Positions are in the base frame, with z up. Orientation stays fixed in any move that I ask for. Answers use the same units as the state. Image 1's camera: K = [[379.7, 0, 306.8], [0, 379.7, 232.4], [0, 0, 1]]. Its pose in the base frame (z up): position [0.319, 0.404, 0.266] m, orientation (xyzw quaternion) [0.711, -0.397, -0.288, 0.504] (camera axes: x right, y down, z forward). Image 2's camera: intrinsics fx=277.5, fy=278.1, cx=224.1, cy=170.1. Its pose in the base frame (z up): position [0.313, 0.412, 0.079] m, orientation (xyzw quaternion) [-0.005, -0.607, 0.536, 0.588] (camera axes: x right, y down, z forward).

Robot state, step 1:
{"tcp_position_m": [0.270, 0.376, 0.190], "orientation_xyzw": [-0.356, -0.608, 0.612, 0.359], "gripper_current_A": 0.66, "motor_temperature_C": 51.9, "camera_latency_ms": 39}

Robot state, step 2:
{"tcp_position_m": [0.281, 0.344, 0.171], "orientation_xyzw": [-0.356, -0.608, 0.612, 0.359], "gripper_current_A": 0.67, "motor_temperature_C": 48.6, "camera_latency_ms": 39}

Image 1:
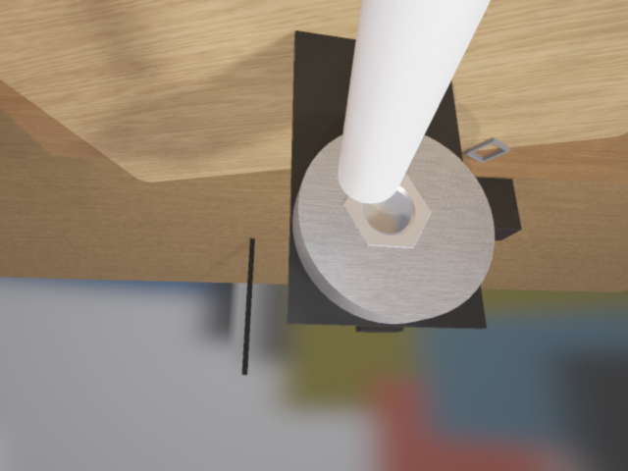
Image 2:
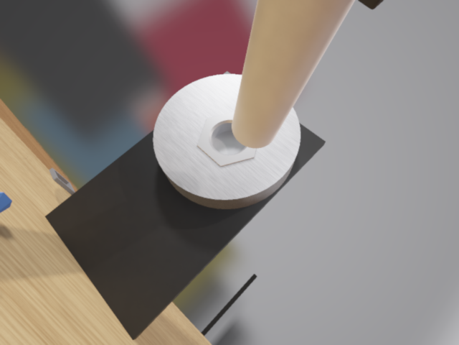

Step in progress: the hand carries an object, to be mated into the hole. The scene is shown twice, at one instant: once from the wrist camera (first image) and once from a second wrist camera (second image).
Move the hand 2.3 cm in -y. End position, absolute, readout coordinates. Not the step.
[0.281, 0.321, 0.171]
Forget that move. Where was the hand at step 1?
[0.270, 0.376, 0.190]
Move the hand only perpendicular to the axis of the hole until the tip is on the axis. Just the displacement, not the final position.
[0.010, -0.026, -0.001]
